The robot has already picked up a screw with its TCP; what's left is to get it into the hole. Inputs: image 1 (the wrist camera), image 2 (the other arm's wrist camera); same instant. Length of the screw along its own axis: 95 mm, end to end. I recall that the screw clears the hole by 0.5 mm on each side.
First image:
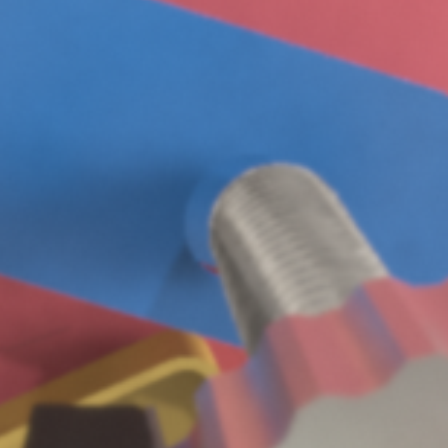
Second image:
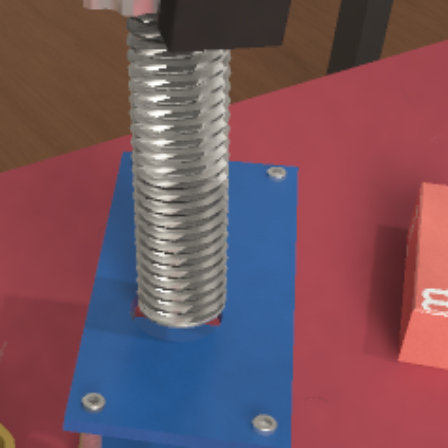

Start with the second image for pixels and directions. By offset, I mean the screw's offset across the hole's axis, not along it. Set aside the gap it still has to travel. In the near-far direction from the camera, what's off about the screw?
It's too near the camera.
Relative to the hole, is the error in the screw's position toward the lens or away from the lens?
Toward the lens
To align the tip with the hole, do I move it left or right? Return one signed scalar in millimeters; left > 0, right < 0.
1.1
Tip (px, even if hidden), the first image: (272, 224)
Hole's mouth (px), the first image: (252, 221)
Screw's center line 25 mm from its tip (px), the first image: (303, 286)
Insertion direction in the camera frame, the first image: [0.04, -0.33, 0.94]
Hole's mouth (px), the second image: (175, 312)
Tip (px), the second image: (182, 303)
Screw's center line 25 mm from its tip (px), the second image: (180, 210)
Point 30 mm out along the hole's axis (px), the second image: (190, 201)
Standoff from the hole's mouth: 4.3 mm
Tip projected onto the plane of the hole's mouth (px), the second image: (180, 318)
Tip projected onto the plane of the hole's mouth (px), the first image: (267, 218)
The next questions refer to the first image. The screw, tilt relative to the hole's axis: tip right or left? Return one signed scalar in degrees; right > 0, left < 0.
1
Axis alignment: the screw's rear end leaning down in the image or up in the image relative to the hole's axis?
Down
